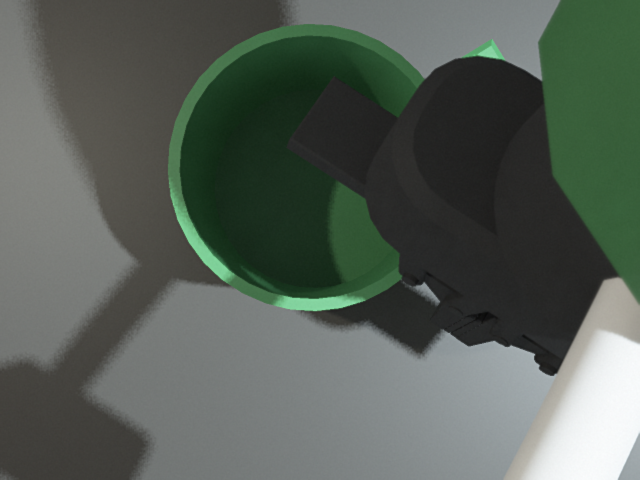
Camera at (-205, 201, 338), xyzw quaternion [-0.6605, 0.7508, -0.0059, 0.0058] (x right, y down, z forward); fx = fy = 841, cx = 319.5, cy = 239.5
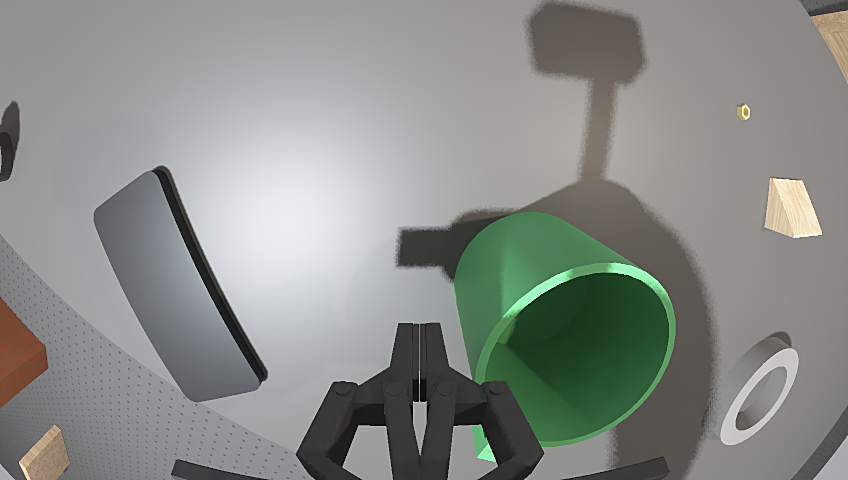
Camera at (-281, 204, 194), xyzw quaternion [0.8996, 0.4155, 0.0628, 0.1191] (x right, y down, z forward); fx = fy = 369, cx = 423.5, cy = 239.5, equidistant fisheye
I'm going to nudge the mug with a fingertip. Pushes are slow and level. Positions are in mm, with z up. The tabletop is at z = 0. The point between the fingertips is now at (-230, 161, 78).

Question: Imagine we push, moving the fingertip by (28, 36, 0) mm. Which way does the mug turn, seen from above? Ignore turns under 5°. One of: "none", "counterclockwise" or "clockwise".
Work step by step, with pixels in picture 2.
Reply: The push goes from (419, 336) to (541, 326).
In picture 2, it goes mostly right.
The center of mass is at (539, 321). Projected to the push's height, it's at (568, 368).
The push's line passes above the center of mass.
Pushing right, above the center of mass, turns it clockwise.
Answer: clockwise
